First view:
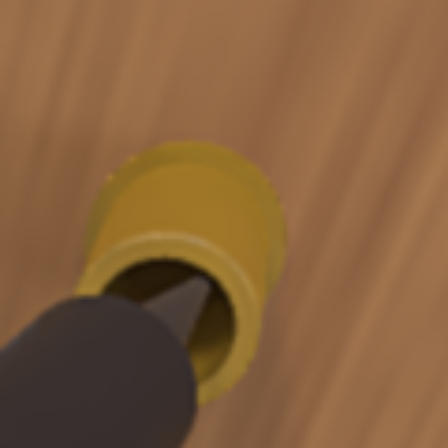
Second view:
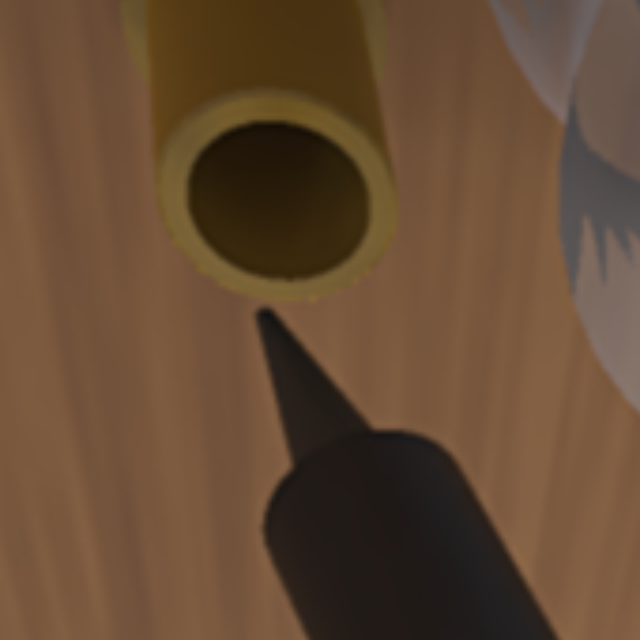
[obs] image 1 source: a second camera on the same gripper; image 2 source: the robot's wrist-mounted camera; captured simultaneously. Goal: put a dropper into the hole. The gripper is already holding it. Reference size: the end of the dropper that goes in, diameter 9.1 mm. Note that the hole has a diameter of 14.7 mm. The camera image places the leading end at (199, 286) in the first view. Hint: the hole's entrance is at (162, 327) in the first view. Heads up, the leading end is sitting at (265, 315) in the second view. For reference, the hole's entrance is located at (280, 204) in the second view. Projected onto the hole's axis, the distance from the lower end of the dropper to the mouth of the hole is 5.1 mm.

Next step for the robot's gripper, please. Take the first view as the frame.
Swing the dropper's back end 13.2° right and 2.2° toward the camera, pivoting on its leading end. Shift the dropper 2.6 mm left and 6.7 mm away from the camera. Then guide it straight in.
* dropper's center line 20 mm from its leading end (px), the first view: (127, 363)
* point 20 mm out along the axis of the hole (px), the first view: (141, 409)
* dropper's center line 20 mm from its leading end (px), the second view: (343, 467)
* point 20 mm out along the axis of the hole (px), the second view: (301, 367)
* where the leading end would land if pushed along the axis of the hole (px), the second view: (260, 276)
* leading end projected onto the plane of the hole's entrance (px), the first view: (203, 269)
